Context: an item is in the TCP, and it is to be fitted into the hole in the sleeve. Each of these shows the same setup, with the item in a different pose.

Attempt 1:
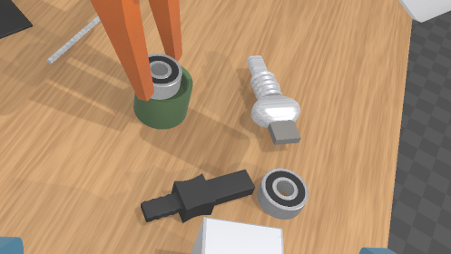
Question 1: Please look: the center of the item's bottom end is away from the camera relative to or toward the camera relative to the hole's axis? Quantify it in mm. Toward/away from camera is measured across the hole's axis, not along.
toward, 4.8 mm
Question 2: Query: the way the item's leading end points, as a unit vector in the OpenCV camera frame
[-0.12, 0.68, 0.73]
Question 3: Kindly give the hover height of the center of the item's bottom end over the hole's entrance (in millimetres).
3.5 mm

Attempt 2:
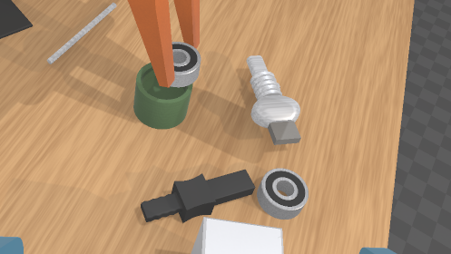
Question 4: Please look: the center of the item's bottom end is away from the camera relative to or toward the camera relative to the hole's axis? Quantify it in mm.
away, 1.1 mm
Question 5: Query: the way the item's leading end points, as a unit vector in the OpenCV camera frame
[-0.06, 0.67, 0.74]
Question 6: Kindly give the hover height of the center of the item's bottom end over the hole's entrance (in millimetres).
7.7 mm

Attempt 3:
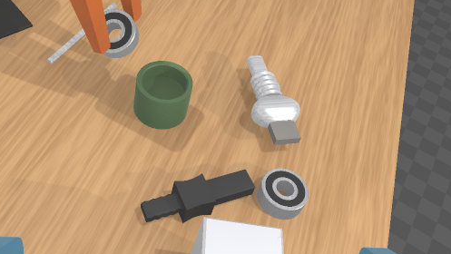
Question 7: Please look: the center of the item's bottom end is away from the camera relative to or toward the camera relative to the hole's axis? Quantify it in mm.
away, 12.5 mm
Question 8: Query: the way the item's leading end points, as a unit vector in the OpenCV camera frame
[0.12, 0.25, 0.96]
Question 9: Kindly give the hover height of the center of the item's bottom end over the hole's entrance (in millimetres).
14.0 mm

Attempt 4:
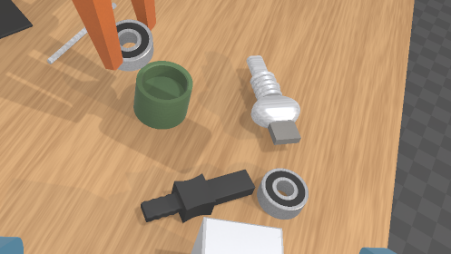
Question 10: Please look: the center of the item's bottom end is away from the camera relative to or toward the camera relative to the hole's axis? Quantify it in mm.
toward, 3.8 mm
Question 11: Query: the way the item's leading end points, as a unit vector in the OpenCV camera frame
[0.01, 0.46, 0.89]
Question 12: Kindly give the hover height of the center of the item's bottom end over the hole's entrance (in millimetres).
21.5 mm

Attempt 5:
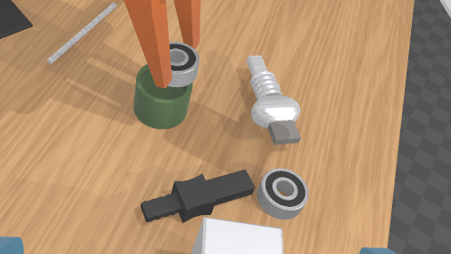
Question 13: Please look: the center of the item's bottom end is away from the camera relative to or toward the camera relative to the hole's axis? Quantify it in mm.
toward, 1.2 mm
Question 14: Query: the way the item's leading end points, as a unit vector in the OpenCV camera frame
[-0.07, 0.70, 0.71]
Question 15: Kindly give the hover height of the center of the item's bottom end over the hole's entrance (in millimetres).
9.7 mm

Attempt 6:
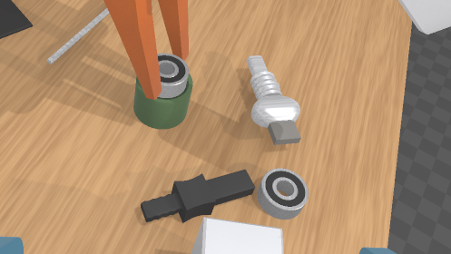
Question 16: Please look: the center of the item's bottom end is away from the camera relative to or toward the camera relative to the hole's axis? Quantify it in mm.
toward, 0.4 mm
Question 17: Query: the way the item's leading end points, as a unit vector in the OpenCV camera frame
[-0.12, 0.68, 0.73]
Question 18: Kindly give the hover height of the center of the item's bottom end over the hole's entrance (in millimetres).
0.2 mm

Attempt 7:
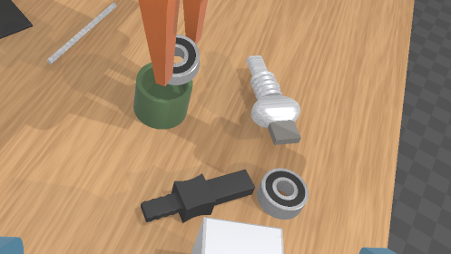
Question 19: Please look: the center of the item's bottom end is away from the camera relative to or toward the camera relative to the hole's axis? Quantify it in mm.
toward, 2.0 mm
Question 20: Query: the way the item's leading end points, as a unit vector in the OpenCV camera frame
[0.05, 0.41, 0.91]
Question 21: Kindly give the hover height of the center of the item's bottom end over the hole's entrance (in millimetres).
15.0 mm
